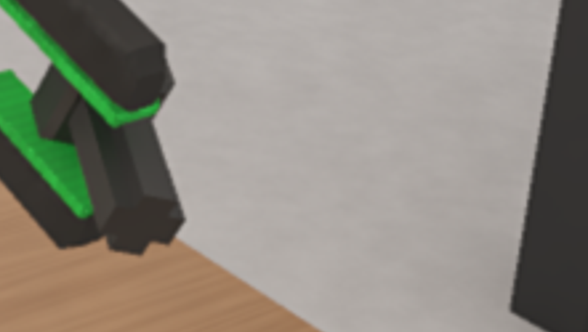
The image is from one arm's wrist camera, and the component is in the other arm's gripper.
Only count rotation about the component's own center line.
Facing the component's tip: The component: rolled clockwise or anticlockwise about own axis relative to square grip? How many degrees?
Clockwise, 11°
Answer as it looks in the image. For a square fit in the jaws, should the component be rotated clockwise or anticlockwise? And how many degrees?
Anticlockwise, 11°
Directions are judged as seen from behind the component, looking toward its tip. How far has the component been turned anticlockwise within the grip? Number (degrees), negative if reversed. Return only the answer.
11
